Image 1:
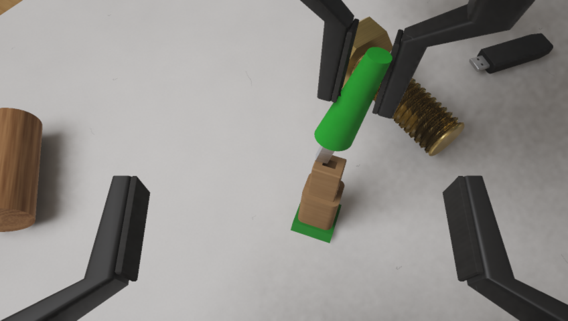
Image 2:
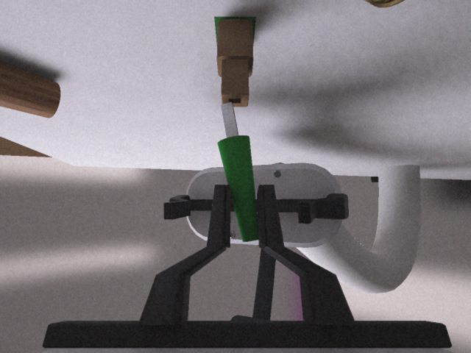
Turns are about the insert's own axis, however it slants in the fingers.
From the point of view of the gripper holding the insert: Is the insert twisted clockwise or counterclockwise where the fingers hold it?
counterclockwise

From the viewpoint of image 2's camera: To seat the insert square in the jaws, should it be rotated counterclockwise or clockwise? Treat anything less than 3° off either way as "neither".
clockwise

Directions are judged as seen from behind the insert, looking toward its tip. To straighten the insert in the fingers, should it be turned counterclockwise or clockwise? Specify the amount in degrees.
clockwise, 13°

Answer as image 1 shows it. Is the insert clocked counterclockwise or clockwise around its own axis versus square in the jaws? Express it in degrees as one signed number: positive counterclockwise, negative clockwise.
13
